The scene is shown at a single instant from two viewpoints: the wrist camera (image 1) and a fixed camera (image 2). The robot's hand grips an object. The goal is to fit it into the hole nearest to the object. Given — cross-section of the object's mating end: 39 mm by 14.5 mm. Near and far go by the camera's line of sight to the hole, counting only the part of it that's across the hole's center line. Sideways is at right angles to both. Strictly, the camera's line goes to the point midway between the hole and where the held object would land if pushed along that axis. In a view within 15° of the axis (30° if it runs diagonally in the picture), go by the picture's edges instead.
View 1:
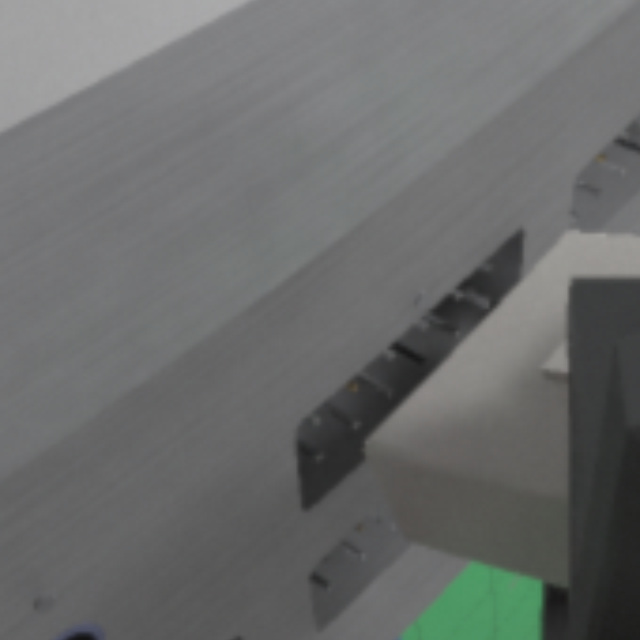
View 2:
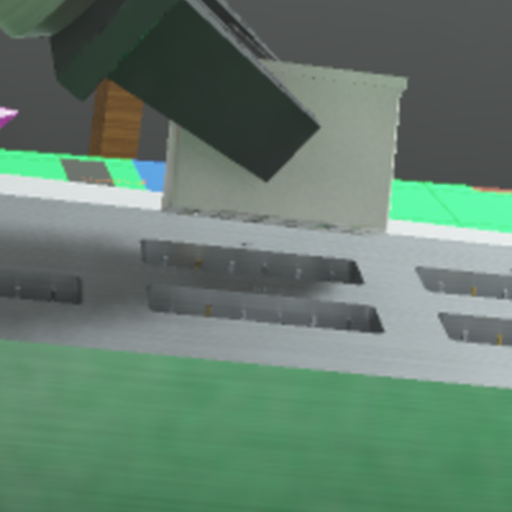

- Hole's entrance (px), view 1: (420, 365)
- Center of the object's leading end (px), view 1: (494, 379)
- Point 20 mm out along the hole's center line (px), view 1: (579, 447)
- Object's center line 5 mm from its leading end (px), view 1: (532, 386)
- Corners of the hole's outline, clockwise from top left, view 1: (293, 427), (525, 223), (518, 314), (302, 516)
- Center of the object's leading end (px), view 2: (273, 221)
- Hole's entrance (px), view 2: (251, 261)
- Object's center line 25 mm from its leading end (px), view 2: (287, 83)
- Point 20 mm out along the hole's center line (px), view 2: (266, 153)
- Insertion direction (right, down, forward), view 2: [-0.13, 0.97, 0.19]
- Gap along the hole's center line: 0.76 cm
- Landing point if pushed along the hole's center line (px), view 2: (267, 263)
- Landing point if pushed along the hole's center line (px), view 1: (436, 349)
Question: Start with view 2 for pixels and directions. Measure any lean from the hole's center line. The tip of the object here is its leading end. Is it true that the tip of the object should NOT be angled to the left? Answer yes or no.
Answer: no
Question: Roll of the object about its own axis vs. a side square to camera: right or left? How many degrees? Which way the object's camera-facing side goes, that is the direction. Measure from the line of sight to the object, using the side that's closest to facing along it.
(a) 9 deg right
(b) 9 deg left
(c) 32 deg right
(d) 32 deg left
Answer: a
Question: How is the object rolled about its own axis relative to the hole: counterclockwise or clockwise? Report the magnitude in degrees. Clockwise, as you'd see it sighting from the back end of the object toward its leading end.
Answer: Counterclockwise, 2 deg
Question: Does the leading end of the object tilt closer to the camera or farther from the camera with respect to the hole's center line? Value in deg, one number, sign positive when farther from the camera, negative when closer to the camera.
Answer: -21
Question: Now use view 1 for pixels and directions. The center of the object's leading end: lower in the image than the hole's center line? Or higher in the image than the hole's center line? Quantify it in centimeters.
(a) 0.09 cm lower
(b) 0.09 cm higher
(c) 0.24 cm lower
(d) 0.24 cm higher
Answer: d
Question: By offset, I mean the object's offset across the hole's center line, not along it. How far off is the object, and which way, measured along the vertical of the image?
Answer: 2.4 mm toward the top
